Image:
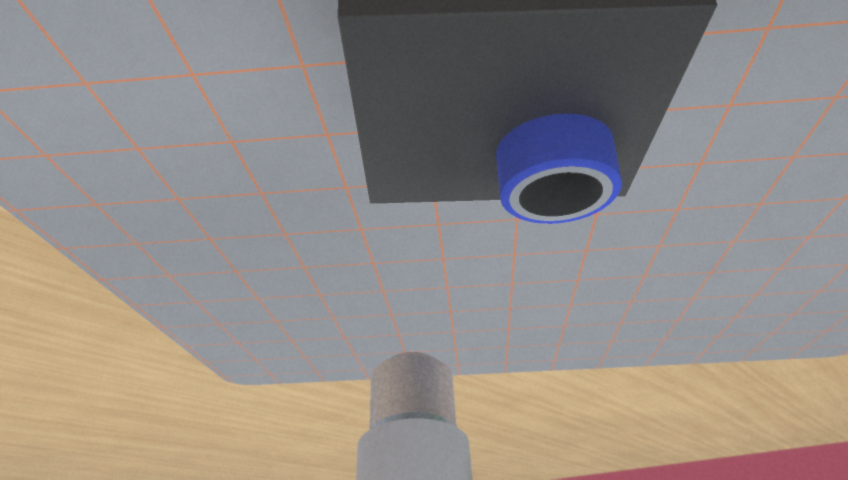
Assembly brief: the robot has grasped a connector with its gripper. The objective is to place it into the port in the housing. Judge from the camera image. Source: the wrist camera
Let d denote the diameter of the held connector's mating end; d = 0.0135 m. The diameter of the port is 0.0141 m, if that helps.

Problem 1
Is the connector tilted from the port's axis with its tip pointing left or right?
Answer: left

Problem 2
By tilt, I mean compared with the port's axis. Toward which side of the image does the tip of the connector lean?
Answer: Left

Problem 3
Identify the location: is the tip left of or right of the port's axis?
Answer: left

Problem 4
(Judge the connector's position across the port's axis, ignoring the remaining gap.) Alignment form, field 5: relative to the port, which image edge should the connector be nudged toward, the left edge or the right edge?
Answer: Right edge

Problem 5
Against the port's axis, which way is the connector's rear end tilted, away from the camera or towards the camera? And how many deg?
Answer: towards, 16°

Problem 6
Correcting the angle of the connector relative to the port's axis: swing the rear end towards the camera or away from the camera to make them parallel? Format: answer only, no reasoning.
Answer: away

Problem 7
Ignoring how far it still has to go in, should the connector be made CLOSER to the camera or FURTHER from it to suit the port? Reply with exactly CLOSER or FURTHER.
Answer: CLOSER

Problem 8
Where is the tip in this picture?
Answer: (411, 368)

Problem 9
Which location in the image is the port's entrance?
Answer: (560, 195)

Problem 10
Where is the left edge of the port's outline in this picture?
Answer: (518, 198)

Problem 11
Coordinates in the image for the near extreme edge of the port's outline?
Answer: (563, 172)

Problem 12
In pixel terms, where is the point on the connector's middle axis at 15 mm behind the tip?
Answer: (413, 452)

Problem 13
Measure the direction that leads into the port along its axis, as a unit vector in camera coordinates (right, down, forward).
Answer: [-0.02, -0.88, 0.47]

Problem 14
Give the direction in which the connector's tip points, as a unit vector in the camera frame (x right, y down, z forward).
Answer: [-0.04, -0.72, 0.70]

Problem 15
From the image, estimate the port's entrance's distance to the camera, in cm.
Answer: 11.3 cm

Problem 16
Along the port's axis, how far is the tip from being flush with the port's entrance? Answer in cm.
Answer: 2.54 cm

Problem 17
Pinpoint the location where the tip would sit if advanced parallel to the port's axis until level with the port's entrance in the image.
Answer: (409, 234)
